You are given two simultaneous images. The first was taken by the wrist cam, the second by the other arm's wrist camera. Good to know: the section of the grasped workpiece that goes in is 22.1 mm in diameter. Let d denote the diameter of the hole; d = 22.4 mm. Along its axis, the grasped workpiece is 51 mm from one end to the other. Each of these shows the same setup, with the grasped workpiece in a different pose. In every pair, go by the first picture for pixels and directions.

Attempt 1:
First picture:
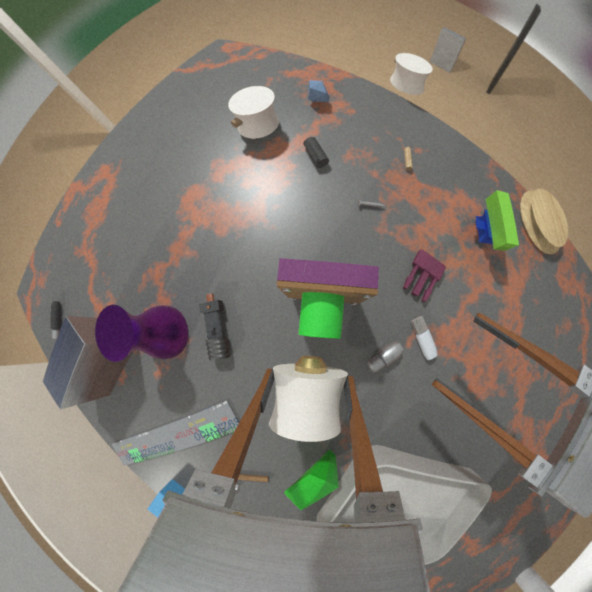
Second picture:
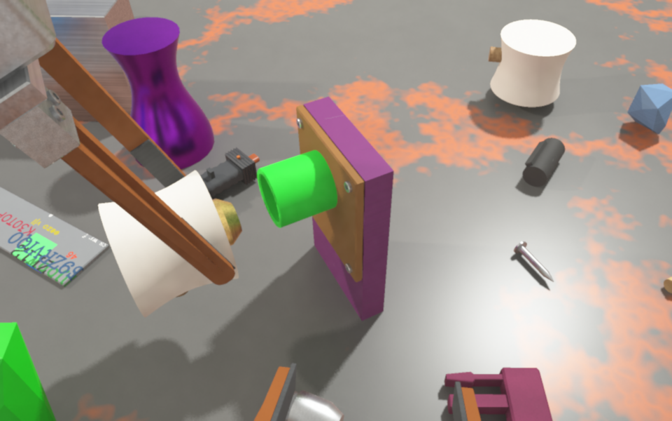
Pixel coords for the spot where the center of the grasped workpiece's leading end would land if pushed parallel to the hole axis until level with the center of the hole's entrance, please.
(313, 335)

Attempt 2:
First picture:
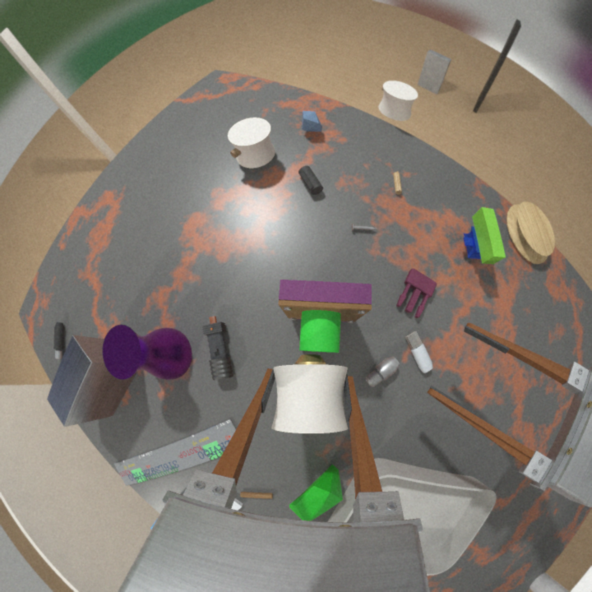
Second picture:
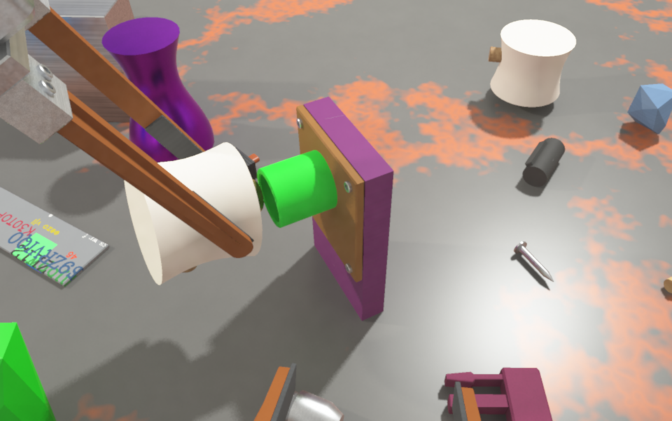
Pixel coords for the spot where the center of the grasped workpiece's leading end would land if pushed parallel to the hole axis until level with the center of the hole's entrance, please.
(310, 351)

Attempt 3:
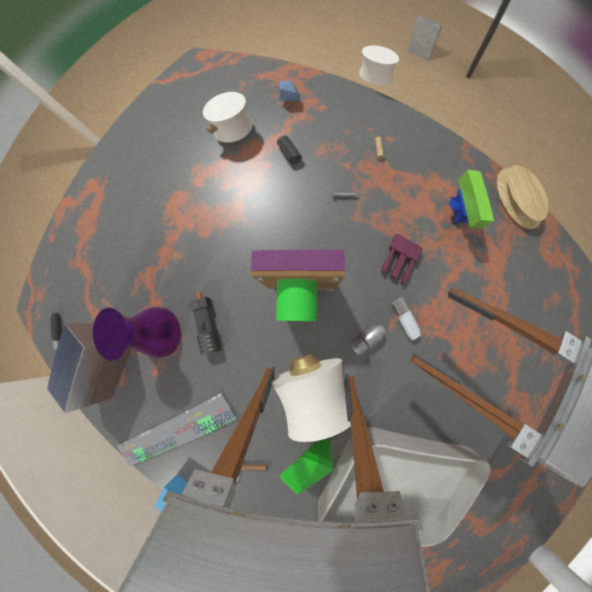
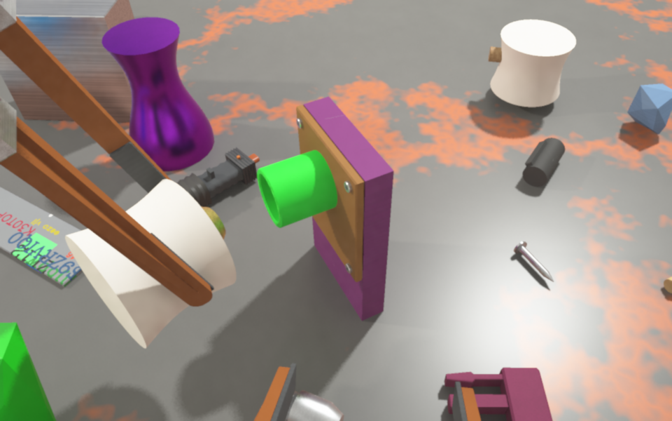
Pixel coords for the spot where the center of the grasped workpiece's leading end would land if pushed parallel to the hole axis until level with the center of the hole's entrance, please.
(302, 320)

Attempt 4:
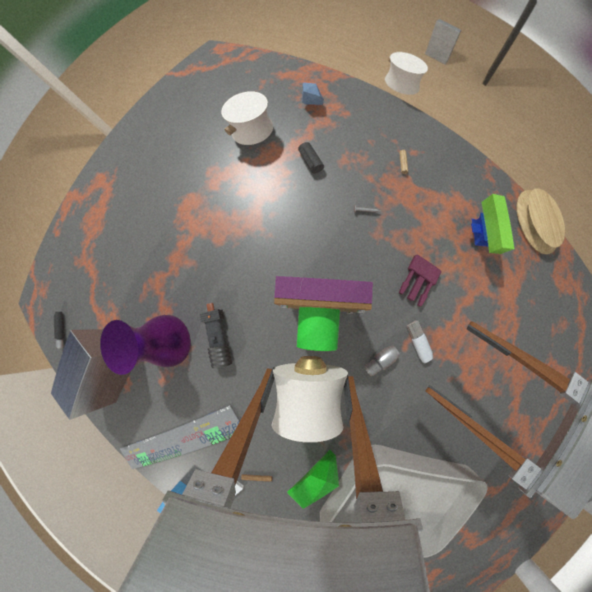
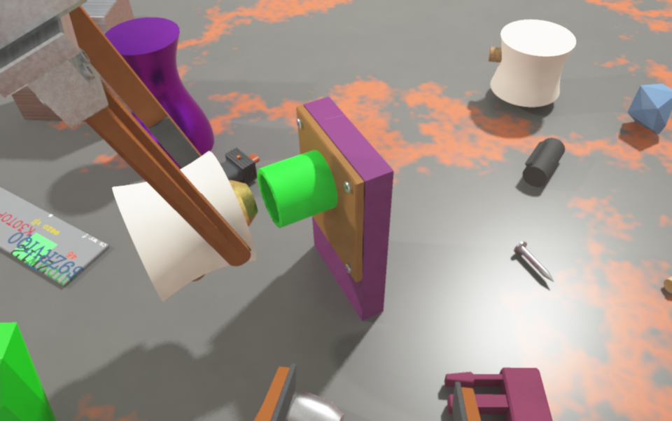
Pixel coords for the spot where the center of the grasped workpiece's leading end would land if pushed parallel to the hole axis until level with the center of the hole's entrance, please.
(311, 347)

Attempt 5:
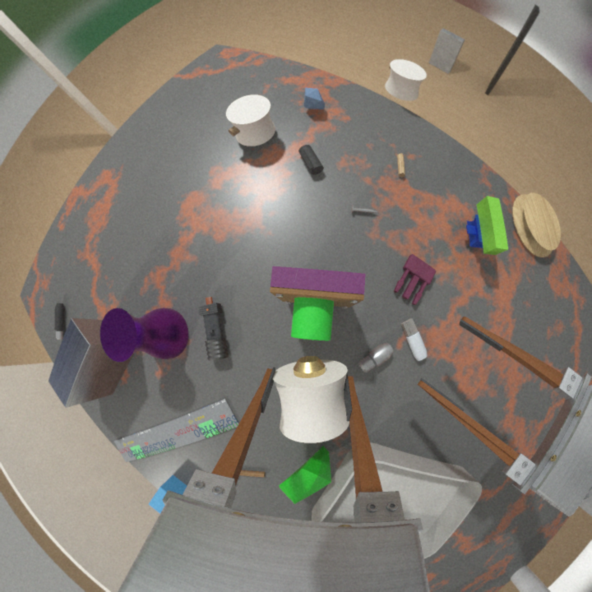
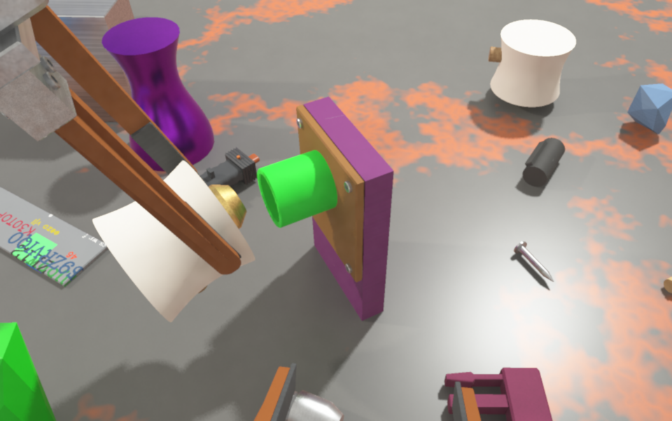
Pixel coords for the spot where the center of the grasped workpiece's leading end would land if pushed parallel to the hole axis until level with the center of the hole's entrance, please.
(310, 339)
